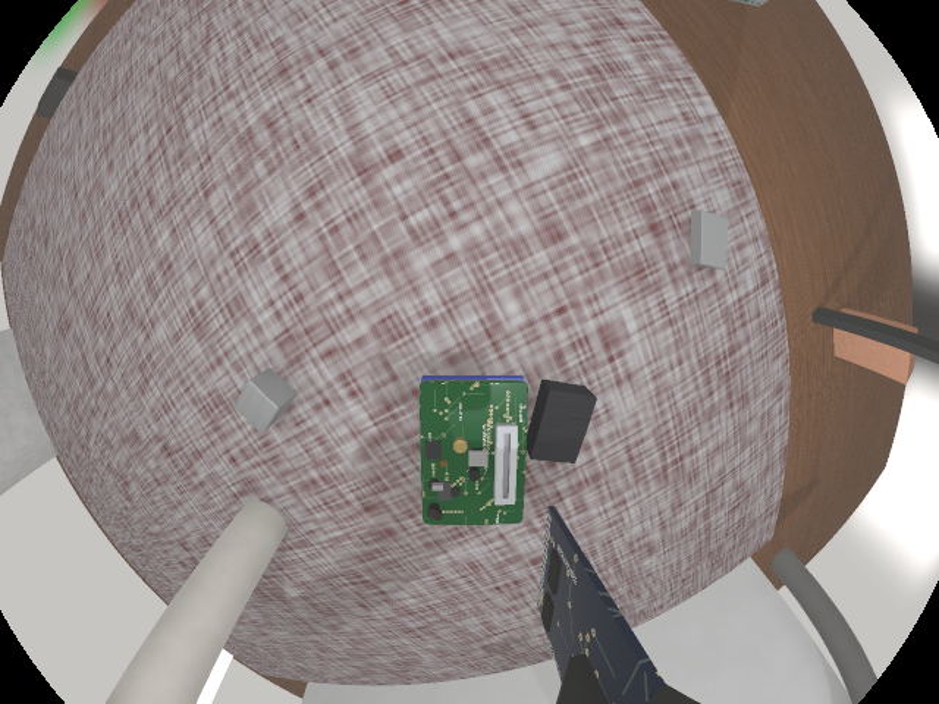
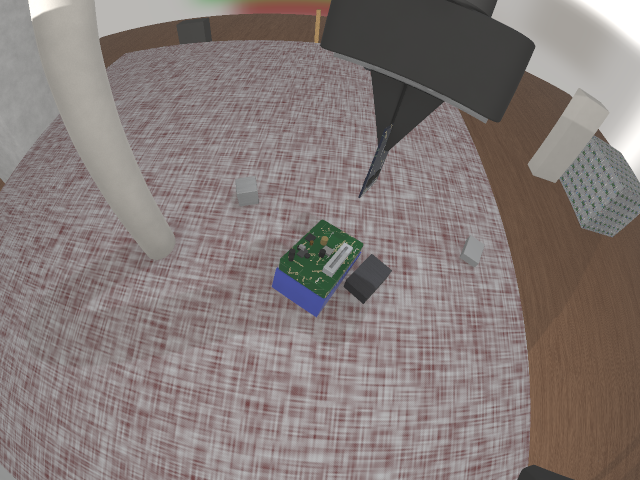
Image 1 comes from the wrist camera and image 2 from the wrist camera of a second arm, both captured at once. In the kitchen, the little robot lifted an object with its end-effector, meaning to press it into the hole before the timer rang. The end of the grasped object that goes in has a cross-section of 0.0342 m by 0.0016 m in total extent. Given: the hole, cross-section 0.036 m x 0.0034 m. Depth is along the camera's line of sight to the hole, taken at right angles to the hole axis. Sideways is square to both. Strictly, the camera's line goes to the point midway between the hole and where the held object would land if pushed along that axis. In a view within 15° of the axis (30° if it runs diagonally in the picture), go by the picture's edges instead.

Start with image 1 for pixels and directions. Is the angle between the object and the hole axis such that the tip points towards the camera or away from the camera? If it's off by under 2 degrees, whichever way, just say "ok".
ok

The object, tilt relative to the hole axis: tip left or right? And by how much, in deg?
0 degrees

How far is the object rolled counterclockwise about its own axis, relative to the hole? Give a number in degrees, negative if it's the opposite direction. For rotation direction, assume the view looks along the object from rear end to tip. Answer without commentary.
0

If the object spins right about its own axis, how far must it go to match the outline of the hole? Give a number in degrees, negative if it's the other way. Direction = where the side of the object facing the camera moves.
0
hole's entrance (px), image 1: (506, 467)
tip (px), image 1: (545, 558)
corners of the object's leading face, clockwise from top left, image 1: (547, 505), (553, 505), (541, 601), (536, 602)
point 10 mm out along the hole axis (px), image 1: (509, 473)
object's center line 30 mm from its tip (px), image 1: (576, 633)
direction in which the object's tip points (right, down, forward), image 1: [0.00, 0.00, 1.00]
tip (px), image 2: (367, 189)
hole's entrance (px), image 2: (339, 256)
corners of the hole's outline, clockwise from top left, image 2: (346, 245), (348, 247), (331, 268), (328, 266)
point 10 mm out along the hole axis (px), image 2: (342, 250)
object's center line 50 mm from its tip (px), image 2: (389, 133)
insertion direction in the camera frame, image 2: [-0.21, 0.68, 0.71]
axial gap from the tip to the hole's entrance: 83 mm
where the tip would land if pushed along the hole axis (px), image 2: (339, 256)
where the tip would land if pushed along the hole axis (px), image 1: (506, 466)
